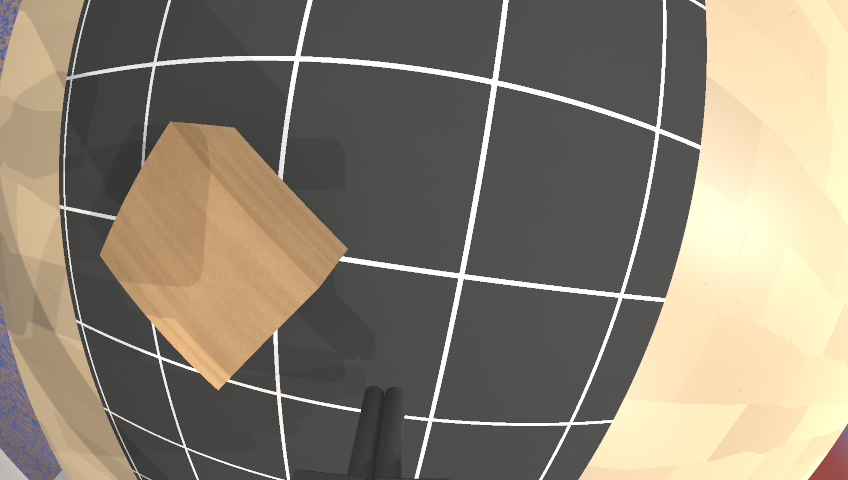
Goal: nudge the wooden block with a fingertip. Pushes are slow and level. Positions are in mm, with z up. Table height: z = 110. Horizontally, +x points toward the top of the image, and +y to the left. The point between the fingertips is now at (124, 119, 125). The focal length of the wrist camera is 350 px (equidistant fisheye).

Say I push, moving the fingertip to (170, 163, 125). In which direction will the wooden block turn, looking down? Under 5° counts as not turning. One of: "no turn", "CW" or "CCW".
no turn

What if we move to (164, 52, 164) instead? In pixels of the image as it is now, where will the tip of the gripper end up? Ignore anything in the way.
(695, 338)
